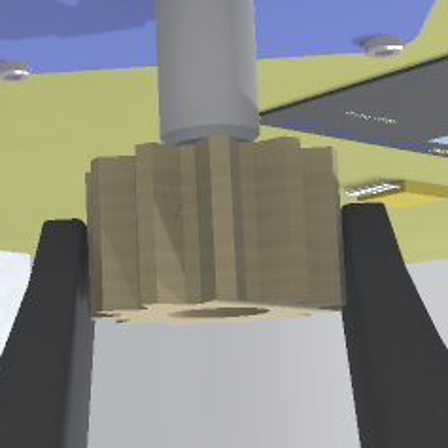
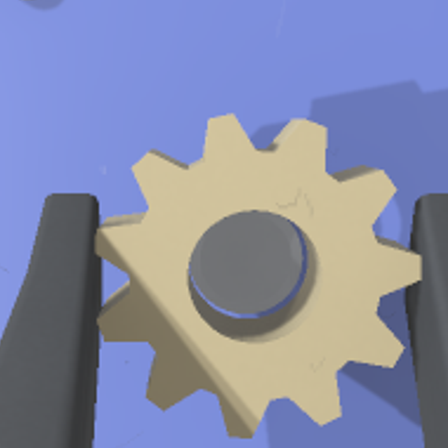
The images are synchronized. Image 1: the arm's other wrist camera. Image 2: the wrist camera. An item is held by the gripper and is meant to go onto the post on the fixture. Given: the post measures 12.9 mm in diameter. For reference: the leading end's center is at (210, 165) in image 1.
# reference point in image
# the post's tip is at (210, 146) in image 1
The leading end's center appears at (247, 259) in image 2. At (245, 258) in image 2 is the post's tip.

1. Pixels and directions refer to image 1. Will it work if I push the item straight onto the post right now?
Yes. It's lined up and straight, so slide it straight on.

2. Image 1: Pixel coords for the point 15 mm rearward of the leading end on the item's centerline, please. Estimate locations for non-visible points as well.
(216, 280)

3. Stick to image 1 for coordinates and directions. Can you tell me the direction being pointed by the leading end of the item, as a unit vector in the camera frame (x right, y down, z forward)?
[-0.03, -0.99, 0.15]

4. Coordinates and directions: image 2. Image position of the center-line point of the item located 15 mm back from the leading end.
(252, 272)

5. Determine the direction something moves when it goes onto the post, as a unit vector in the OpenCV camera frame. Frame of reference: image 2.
[0.09, -0.08, 0.99]

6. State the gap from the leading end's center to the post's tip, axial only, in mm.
2 mm

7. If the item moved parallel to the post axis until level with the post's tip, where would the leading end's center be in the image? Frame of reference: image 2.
(246, 257)

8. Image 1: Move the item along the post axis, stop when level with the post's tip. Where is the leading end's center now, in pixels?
(209, 146)
